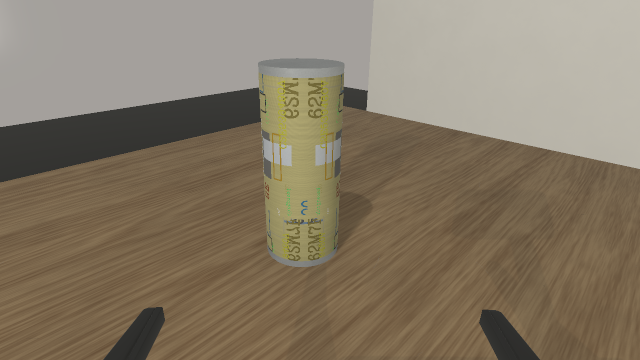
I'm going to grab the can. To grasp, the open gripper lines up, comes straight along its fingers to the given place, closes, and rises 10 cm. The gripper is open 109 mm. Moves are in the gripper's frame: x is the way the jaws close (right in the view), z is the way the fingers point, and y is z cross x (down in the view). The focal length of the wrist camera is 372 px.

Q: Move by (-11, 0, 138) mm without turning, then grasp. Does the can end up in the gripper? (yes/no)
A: yes
